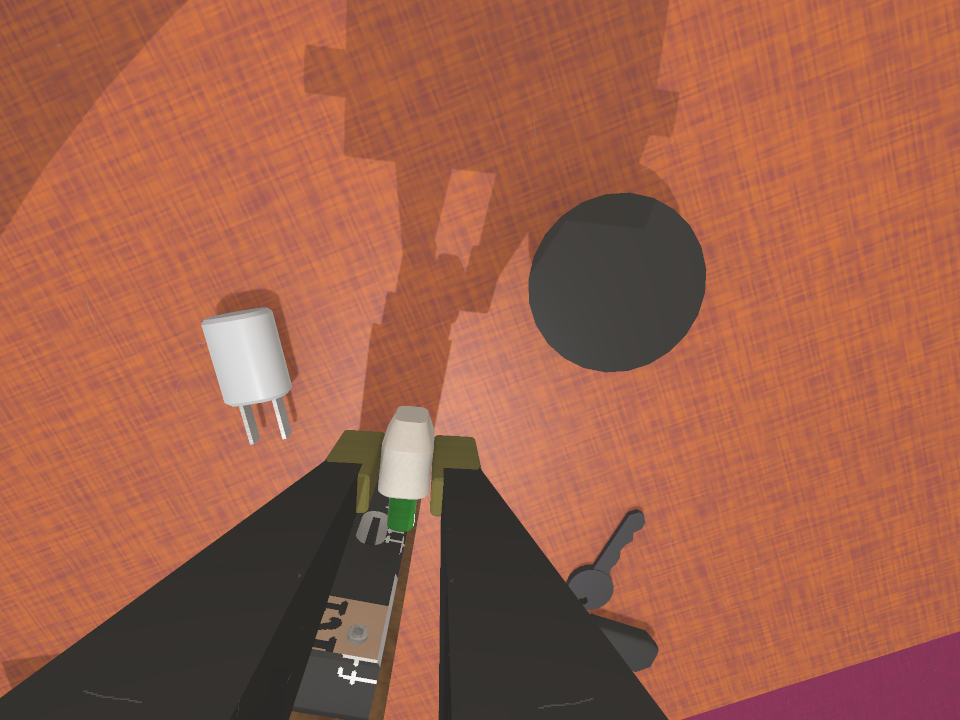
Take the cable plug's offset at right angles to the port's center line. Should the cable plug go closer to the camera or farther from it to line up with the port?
Farther
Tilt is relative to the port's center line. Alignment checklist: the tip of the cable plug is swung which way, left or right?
right
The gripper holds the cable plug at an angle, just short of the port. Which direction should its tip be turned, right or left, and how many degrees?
Left, 6 degrees
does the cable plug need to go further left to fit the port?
yes
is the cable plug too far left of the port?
no
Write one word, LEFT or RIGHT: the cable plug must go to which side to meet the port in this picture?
LEFT
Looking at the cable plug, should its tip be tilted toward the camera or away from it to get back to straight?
away
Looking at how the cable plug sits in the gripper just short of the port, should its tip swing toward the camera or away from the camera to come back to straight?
Its tip should swing 3° away from the camera.
